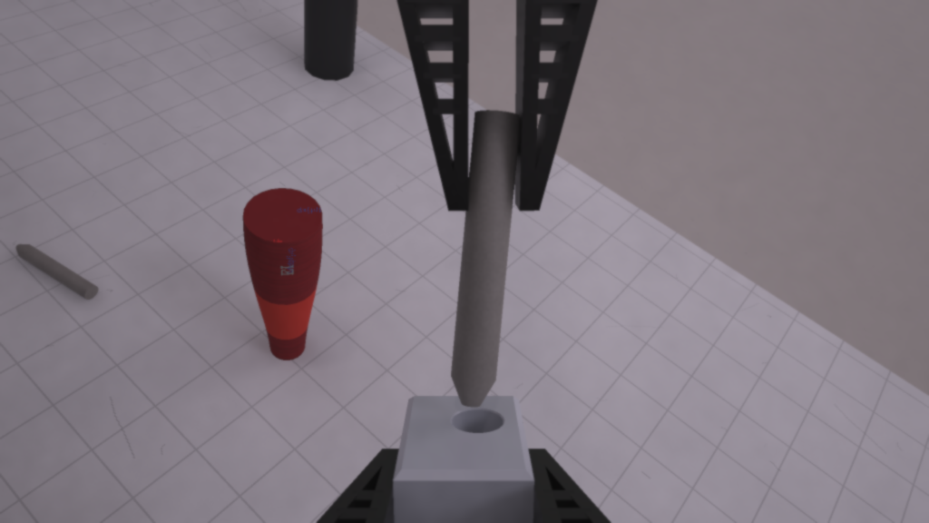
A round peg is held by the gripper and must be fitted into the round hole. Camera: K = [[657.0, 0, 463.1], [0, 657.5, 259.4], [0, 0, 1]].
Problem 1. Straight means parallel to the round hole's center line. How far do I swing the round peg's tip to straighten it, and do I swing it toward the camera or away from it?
10.1°, away from the camera
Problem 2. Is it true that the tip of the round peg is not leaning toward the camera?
No
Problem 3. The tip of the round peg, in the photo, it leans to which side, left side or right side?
left
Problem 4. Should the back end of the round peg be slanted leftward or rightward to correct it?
It should be slanted leftward.
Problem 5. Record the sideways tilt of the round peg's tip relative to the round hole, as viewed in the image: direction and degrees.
Left, 5.1°
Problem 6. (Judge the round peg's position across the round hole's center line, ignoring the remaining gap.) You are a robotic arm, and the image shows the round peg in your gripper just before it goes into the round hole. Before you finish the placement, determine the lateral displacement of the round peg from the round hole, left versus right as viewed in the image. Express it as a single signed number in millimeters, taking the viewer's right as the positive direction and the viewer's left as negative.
-1.4 mm
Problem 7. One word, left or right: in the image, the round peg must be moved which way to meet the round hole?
right
